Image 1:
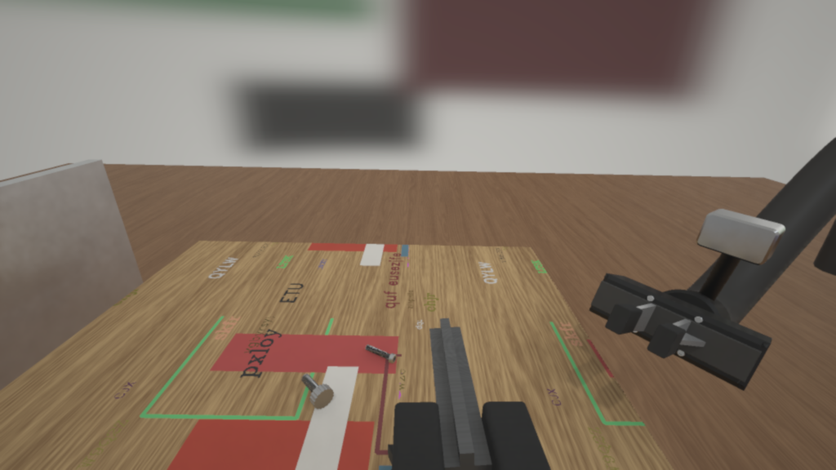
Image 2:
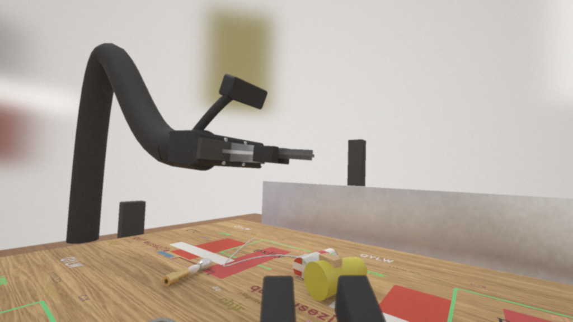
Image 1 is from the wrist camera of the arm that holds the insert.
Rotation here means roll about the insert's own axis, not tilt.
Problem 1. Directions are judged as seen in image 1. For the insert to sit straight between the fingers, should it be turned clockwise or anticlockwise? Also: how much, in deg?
clockwise, 4°
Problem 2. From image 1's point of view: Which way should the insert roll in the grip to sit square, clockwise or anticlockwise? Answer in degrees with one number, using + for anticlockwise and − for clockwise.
-4
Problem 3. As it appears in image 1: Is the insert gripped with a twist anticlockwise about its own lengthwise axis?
yes
